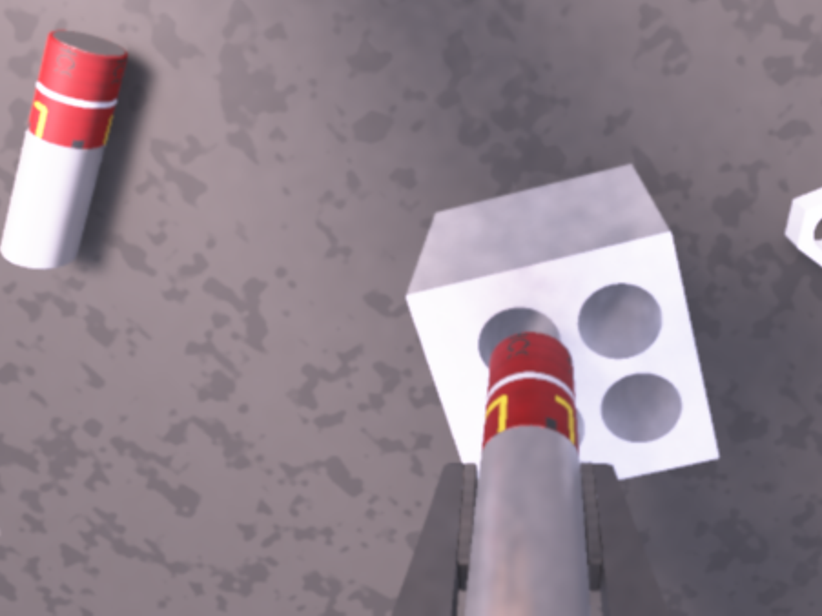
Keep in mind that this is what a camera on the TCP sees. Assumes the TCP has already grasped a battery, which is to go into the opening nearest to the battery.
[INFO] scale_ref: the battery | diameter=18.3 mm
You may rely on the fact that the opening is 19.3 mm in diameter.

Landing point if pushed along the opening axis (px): (530,347)
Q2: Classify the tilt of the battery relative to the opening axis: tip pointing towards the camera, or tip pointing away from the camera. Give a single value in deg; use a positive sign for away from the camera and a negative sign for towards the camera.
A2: -8.1
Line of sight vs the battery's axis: 39.9°
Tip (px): (531,365)
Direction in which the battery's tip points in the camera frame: [0.02, -0.42, 0.91]
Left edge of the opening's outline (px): (477,345)
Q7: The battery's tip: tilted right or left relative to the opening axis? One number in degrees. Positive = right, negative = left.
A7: +1.4
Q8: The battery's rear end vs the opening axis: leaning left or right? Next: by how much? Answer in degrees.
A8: Left, 1.4°
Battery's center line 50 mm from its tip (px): (528,584)
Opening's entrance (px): (519,345)
